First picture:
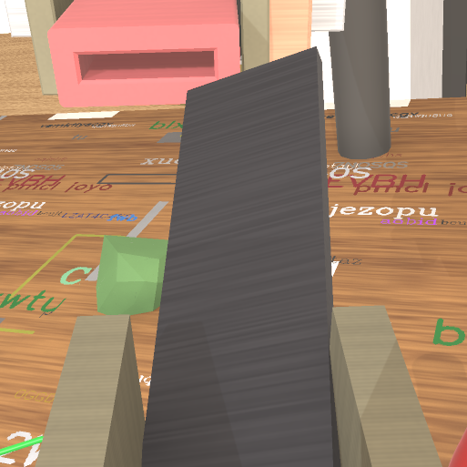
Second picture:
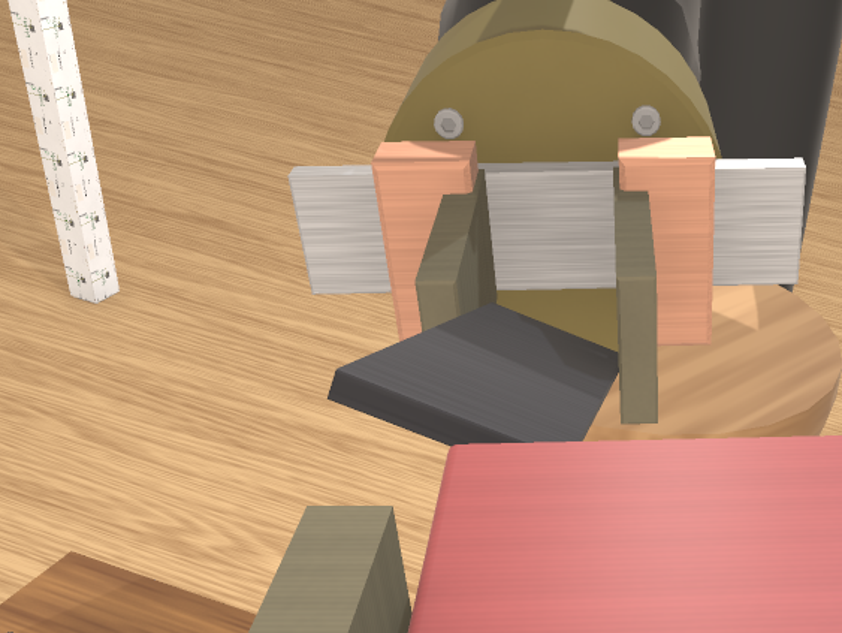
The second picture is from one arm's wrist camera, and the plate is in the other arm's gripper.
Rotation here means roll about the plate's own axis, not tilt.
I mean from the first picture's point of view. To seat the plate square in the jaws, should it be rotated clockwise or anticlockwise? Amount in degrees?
22° clockwise

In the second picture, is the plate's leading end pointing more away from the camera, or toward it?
toward

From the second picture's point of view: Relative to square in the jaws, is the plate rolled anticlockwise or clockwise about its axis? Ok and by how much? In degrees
22° clockwise
